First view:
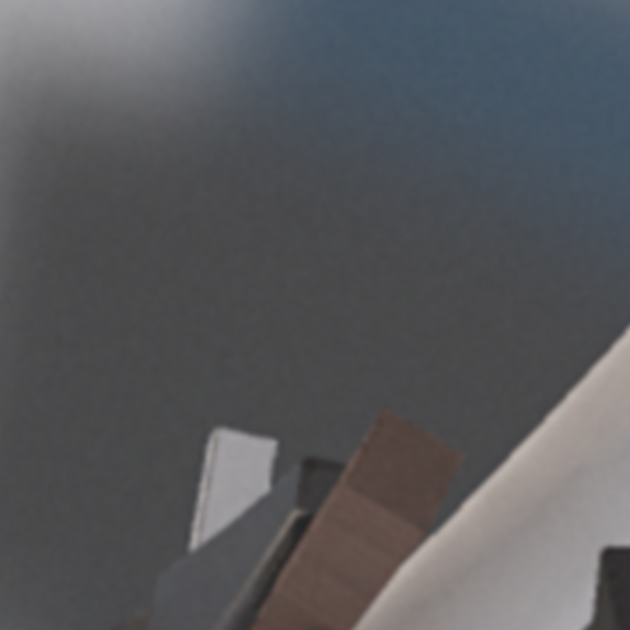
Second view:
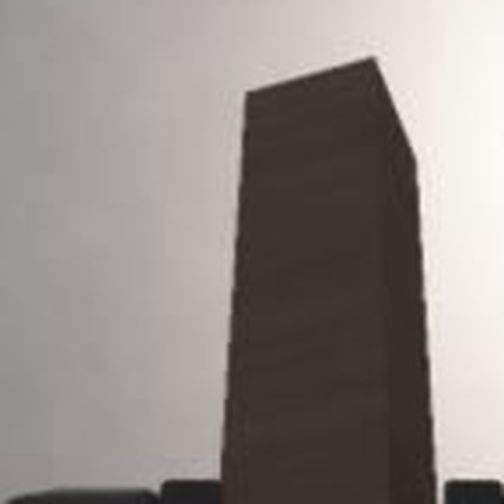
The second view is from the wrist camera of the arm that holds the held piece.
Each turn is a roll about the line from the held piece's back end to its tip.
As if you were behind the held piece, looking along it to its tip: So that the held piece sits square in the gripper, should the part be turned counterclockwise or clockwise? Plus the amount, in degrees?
19° clockwise
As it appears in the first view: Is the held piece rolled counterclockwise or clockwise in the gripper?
Clockwise
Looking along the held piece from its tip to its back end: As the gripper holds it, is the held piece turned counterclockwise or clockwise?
Clockwise
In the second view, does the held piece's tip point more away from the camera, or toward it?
Away
